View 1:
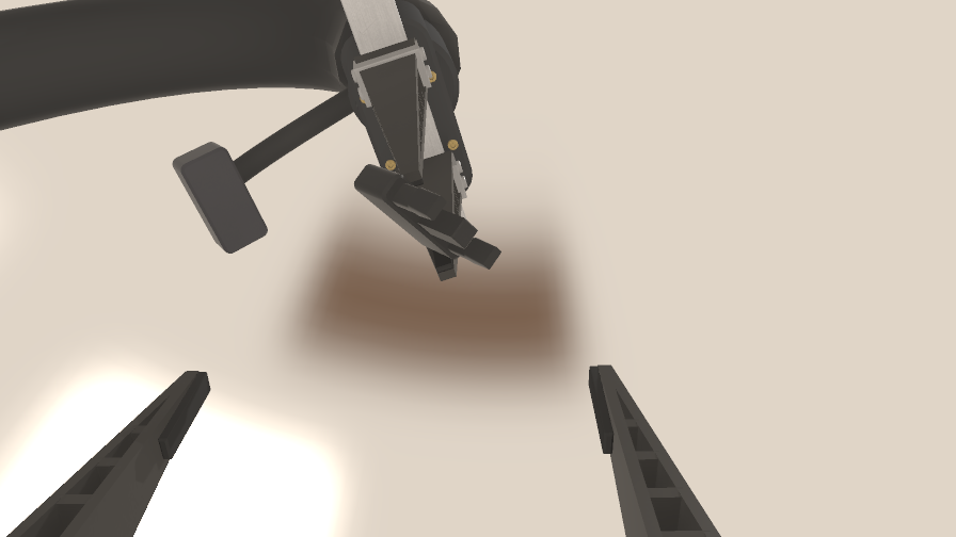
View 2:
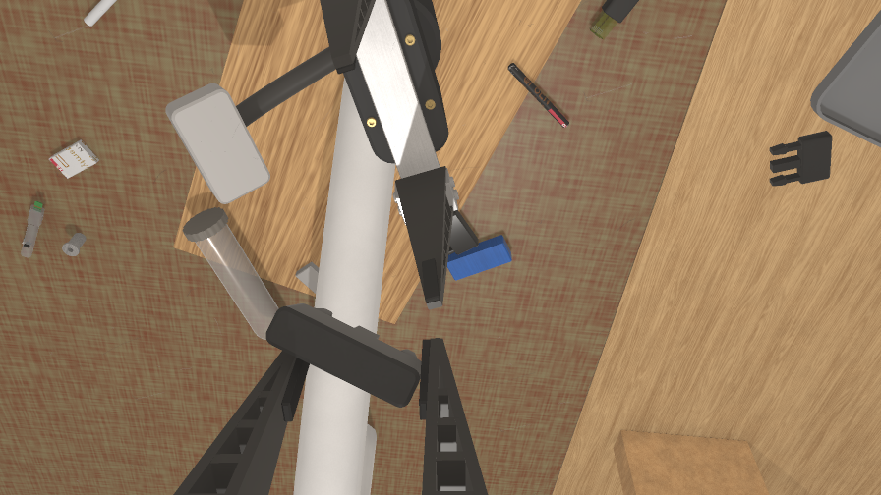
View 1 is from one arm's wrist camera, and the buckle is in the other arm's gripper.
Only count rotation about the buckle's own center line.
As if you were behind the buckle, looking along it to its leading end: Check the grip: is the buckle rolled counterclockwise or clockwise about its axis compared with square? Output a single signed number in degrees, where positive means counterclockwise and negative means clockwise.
-26.8
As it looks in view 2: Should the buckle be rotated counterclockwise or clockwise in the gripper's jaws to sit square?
counterclockwise
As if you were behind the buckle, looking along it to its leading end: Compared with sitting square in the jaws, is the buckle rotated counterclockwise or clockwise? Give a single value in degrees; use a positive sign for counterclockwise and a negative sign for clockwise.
-26.8
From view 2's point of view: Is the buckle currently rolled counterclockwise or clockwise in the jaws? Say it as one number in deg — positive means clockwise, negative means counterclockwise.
26.8
